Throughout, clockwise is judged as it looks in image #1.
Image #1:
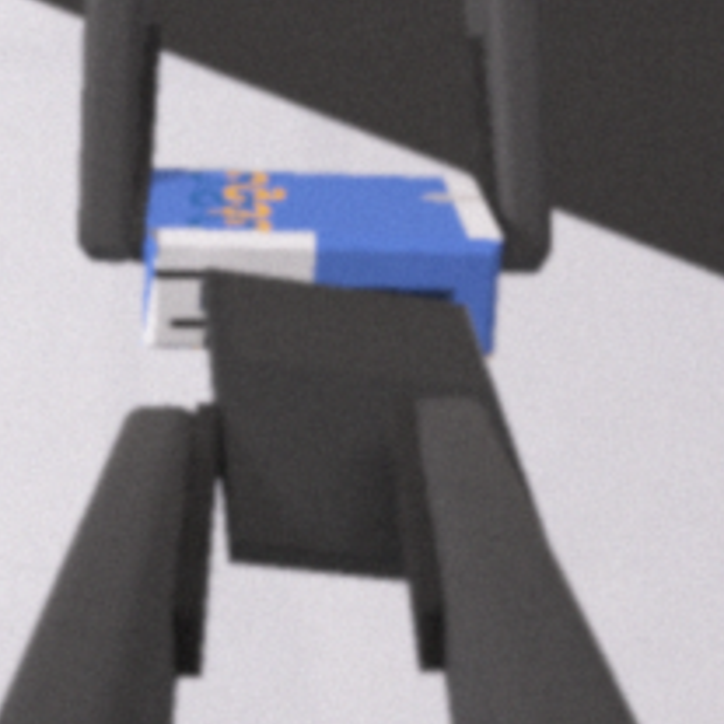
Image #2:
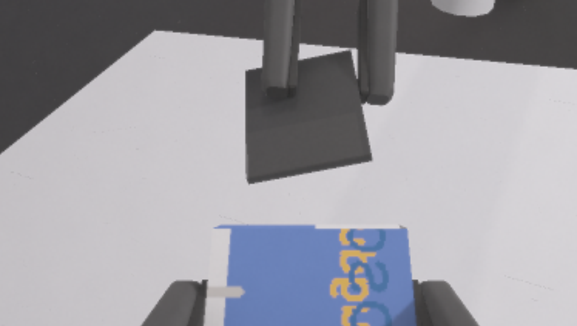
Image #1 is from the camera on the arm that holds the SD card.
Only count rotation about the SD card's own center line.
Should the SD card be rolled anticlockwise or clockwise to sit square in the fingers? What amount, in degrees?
16° anticlockwise
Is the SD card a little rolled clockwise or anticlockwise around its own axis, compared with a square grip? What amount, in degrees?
16° clockwise
